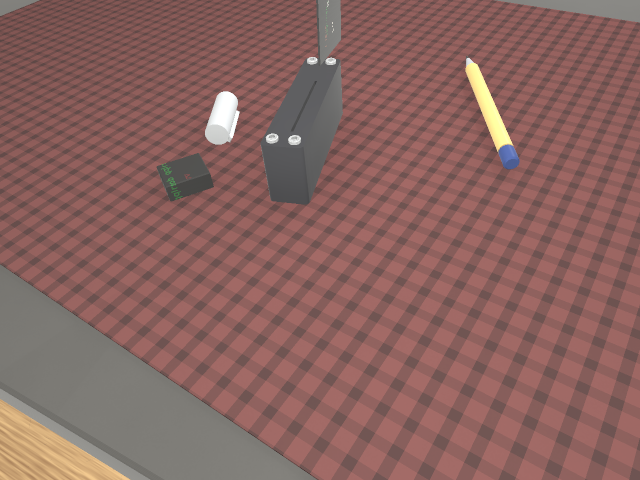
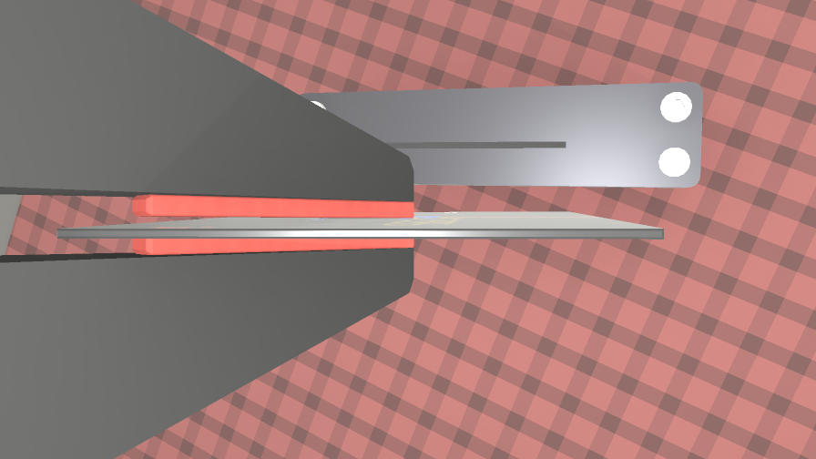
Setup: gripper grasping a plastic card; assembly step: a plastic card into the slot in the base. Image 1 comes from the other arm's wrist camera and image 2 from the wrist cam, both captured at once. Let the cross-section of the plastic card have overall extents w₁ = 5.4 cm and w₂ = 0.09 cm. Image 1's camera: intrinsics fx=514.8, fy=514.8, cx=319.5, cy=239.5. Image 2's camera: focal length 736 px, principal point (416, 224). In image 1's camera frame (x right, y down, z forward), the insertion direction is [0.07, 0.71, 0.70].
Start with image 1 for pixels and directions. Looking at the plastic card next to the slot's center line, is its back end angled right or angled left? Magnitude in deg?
right, 2°
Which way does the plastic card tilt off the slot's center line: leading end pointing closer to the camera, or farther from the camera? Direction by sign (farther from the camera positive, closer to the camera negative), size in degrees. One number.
-11
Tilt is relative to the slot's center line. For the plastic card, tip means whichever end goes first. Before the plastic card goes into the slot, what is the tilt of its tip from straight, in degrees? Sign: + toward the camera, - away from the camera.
+11°
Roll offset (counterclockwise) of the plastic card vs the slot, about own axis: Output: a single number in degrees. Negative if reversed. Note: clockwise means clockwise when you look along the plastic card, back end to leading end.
+1
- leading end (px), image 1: (330, 52)
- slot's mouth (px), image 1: (304, 104)
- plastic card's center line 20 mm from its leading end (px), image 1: (329, 10)
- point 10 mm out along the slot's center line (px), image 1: (303, 88)
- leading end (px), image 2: (433, 214)
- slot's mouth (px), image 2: (451, 145)
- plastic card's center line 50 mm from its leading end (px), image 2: (400, 221)
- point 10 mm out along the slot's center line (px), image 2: (440, 142)
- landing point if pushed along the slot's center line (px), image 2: (467, 210)
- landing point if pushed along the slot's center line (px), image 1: (333, 102)
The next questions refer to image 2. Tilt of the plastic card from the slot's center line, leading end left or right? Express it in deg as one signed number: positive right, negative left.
-11
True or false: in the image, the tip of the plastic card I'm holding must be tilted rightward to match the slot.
True
